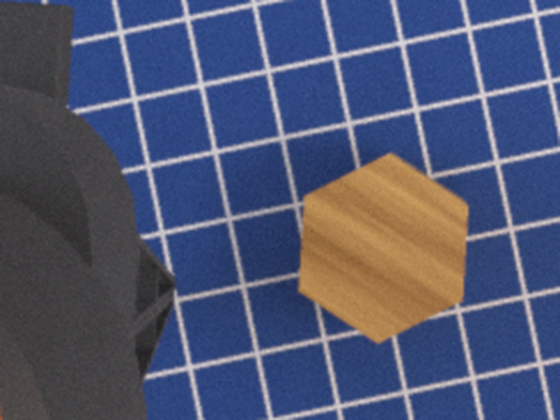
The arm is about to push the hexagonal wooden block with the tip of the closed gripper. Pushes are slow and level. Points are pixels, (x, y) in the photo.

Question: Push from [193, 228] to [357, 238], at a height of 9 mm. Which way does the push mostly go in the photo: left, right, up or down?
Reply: right

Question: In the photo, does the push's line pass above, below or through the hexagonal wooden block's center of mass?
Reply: Through it

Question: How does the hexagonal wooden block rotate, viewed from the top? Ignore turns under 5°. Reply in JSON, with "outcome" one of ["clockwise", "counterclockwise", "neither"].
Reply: {"outcome": "neither"}
